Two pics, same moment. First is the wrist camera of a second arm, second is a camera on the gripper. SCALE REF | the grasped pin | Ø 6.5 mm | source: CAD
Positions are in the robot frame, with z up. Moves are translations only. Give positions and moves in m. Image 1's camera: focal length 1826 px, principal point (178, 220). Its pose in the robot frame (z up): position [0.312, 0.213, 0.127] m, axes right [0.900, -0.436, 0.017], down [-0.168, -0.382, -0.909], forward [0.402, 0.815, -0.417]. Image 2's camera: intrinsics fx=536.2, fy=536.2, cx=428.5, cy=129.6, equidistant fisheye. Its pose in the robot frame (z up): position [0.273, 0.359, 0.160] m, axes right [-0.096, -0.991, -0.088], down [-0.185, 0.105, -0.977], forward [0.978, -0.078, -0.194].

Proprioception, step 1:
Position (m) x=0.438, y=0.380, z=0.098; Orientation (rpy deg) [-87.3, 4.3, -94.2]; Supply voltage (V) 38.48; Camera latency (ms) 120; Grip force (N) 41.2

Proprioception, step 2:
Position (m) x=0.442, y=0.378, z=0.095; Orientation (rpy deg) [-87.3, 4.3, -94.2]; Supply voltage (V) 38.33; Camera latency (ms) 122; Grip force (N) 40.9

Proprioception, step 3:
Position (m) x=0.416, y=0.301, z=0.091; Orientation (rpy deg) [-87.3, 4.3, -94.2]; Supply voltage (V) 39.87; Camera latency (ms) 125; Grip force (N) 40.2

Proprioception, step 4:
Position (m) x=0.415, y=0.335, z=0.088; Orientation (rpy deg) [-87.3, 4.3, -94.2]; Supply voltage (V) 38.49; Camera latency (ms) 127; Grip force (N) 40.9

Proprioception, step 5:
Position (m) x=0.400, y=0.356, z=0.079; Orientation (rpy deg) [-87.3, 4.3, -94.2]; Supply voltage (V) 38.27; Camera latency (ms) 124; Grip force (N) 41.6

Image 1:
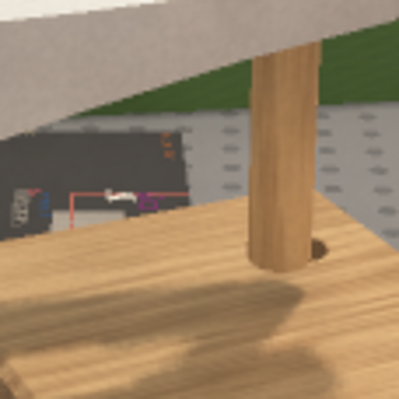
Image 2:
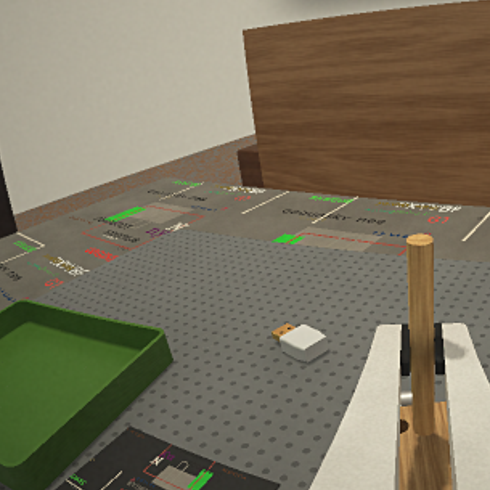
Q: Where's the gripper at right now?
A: x=0.400, y=0.356, z=0.079
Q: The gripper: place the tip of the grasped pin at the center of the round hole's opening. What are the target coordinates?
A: x=0.407, y=0.364, z=0.075
